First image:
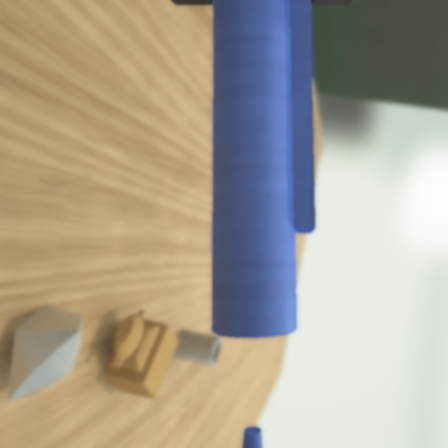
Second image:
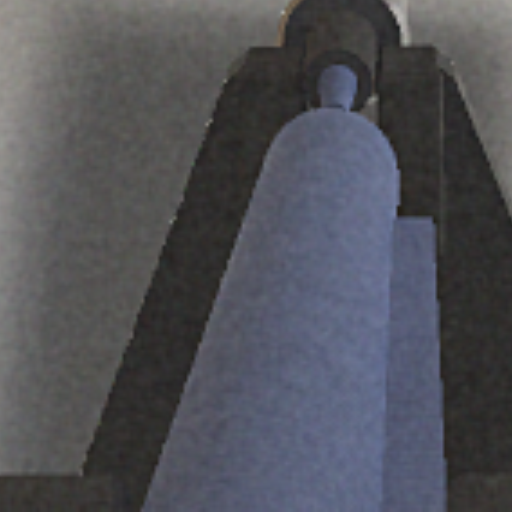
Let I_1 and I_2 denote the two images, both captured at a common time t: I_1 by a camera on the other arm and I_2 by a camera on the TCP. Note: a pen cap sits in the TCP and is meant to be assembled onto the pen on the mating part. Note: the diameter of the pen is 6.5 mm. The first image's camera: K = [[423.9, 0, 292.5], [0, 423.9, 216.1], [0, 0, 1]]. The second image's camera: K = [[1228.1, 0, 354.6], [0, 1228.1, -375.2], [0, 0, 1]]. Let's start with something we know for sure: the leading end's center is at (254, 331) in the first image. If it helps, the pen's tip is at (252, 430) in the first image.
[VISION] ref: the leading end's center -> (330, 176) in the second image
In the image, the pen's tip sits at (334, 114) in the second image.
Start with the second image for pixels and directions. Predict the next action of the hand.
Swing the pen cap's back end 5 deg away from the camera, pivoting on its leading end. Then slide it straight on.
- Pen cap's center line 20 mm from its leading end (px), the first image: (253, 154)
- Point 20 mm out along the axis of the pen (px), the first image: (253, 248)
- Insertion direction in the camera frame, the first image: [0.00, 1.00, -0.02]
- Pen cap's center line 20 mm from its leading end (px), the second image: (306, 305)
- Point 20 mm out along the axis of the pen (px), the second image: (320, 241)
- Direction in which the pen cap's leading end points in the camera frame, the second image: [0.05, 0.10, 0.99]
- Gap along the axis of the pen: 11 mm
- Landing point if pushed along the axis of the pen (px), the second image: (337, 114)
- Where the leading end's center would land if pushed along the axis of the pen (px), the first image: (254, 430)
